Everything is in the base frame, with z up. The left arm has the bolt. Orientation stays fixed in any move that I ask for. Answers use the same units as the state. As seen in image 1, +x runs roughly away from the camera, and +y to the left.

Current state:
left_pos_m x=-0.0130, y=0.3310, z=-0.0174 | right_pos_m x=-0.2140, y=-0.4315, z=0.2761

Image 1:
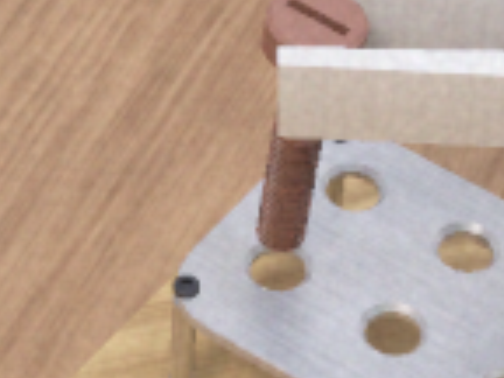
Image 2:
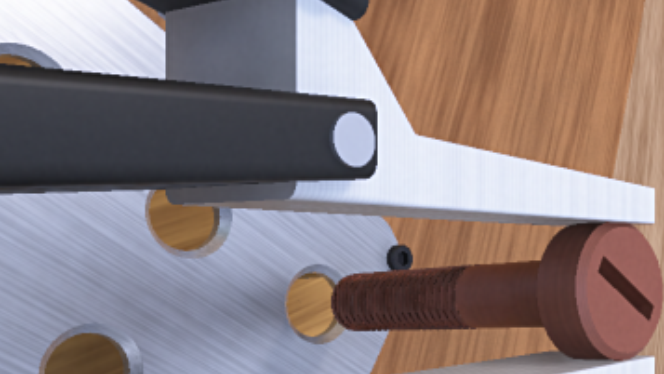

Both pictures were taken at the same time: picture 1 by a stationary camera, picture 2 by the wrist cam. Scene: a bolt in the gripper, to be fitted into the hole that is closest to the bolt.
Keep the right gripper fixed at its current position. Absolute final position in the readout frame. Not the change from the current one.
x=-0.2140, y=-0.4315, z=0.2761
